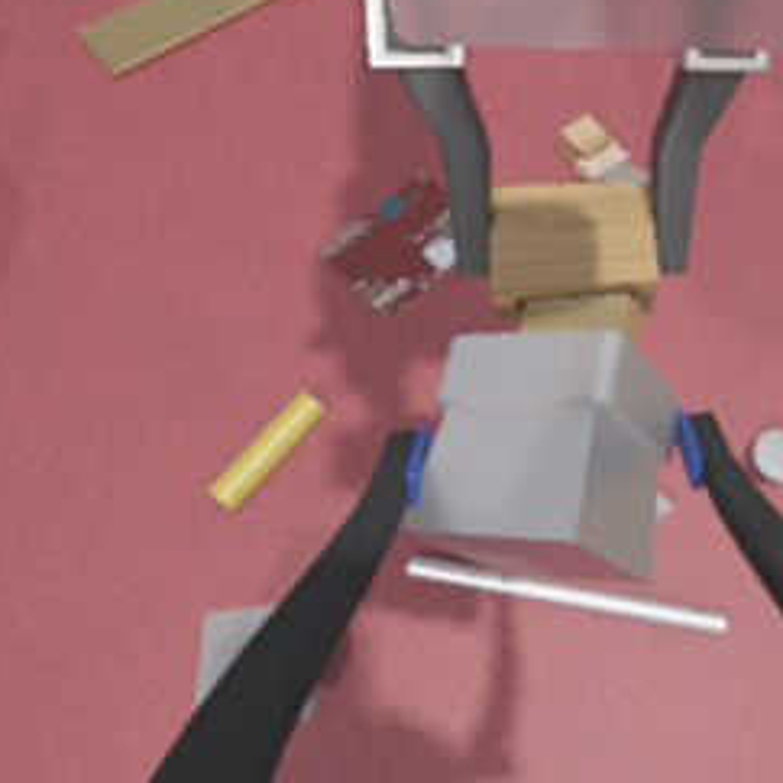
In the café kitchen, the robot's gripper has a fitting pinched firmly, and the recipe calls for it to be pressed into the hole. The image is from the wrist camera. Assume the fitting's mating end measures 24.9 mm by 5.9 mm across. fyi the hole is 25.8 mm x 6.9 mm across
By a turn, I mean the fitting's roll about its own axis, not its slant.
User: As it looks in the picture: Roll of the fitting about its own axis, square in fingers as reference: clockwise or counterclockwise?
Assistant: Counterclockwise
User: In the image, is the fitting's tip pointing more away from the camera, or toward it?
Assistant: Away
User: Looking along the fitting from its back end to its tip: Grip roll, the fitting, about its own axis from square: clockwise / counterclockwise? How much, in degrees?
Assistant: 28° counterclockwise
